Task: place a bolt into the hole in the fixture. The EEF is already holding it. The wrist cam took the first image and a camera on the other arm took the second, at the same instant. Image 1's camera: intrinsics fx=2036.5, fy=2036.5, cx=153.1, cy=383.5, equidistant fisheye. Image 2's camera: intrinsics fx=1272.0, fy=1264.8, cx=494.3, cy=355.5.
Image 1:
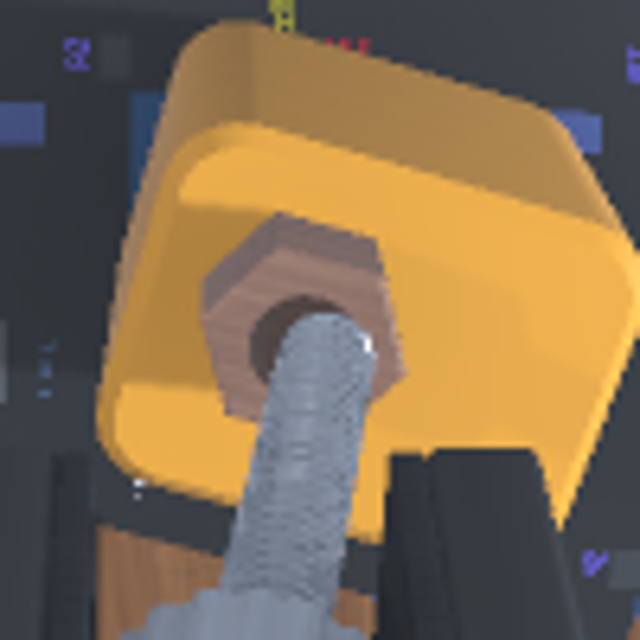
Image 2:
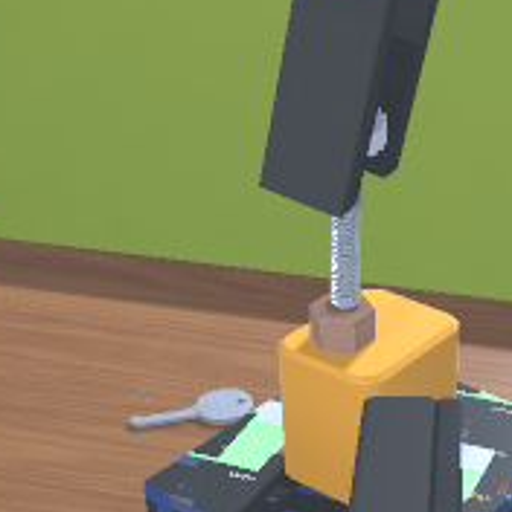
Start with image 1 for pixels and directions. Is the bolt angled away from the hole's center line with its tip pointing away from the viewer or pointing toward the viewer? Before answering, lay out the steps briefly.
Tip at (327, 354)
30 mm back along its center line: (287, 546)
If it were straight, that would be at (345, 515)
The difference has a component of 27.9 px away from the viewer
At about 12.96 px/mm, that's 27.9 / 12.96 = 2.2 mm
Its rear end leans asin(2.2 / 30) = 4° that way, so its tip points toward the viewer
So: Toward
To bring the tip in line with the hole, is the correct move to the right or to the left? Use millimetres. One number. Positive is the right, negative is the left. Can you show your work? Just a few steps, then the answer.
Tip at (327, 354), hole at (304, 348)
Gap along the axis ≈ 0.7 mm
Pushed straight in, it lands at (327, 351)
Its miss has a component of 22.5 px to the right
Scale that way ≈ 12.13 px/mm
Offset = 22.5 / 12.13 = 1.9 mm
So: -1.9
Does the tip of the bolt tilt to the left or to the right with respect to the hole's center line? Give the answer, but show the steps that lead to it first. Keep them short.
Tip at (327, 354)
30 mm back along its center line: (287, 546)
If it were straight, that would be at (345, 515)
The difference has a component of 61.5 px to the left
At about 14.5 px/mm, that's 61.5 / 14.5 = 4.2 mm
Its rear end leans asin(4.2 / 30) = 8° that way, so its tip points to the right
So: Right
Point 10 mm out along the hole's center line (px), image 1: (308, 395)
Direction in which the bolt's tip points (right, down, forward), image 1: [0.17, -0.46, 0.87]
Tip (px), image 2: (345, 300)
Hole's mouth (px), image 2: (341, 306)
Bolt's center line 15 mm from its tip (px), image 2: (345, 255)
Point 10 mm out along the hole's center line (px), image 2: (341, 273)
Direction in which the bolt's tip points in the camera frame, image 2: [-0.08, 0.76, 0.65]
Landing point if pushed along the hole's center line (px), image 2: (345, 302)
